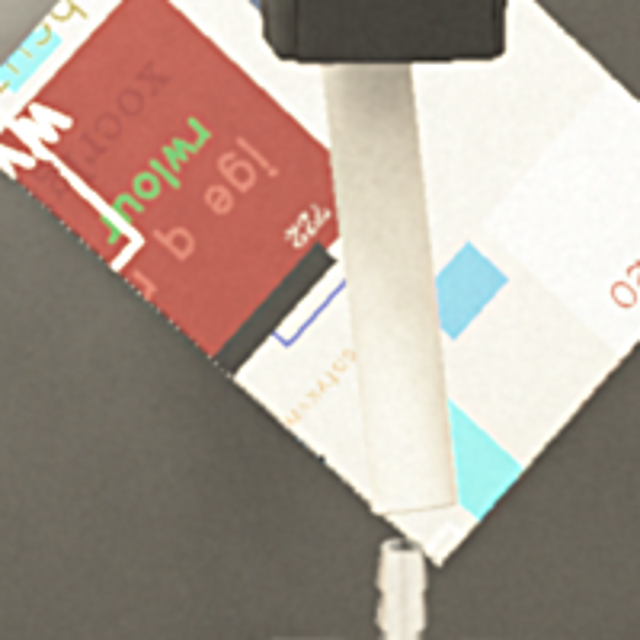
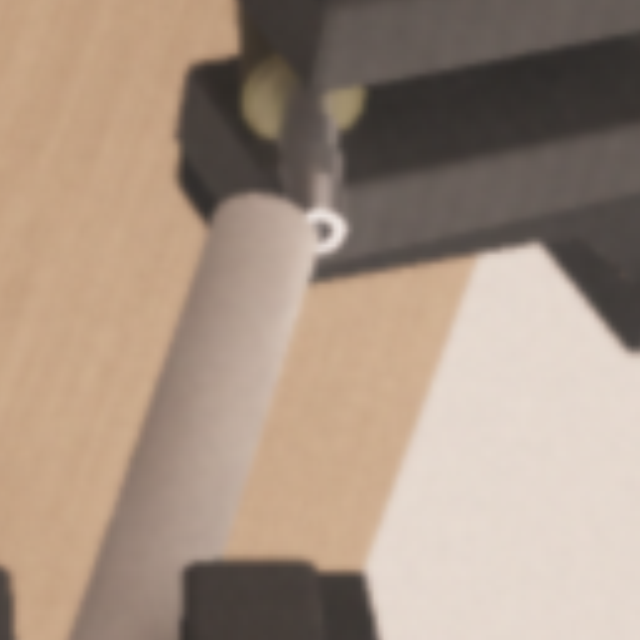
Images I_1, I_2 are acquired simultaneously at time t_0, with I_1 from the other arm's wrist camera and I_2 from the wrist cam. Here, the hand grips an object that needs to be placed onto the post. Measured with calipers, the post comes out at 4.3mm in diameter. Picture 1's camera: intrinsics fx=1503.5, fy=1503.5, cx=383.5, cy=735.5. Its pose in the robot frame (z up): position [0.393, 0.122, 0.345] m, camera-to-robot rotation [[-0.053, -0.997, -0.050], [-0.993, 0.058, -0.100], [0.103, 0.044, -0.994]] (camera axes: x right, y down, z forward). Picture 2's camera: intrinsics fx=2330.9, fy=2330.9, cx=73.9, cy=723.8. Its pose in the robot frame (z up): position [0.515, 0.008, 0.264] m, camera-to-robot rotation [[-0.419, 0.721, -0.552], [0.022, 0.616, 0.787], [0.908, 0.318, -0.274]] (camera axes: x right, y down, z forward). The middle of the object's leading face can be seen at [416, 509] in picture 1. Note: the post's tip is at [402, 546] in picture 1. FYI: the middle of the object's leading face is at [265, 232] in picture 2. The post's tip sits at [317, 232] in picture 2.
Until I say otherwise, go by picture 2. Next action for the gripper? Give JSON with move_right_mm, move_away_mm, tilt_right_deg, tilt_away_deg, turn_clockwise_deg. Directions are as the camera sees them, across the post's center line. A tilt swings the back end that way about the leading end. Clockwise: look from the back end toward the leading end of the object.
{"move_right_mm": 3.3, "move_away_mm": 2.0, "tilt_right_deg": 17, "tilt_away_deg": -3, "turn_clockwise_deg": 0}
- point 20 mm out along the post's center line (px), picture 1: [403, 288]
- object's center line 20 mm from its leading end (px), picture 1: [387, 252]
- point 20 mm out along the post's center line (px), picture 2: [342, 453]
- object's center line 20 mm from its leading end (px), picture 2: [188, 468]
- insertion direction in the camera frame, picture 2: [-0.01, -0.79, 0.62]
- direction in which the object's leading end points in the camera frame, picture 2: [0.27, -0.81, 0.52]
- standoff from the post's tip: 1.8 mm
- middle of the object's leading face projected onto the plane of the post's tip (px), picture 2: [263, 214]
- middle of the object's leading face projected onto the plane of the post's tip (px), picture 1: [416, 529]

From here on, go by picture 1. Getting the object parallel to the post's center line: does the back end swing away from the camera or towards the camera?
towards
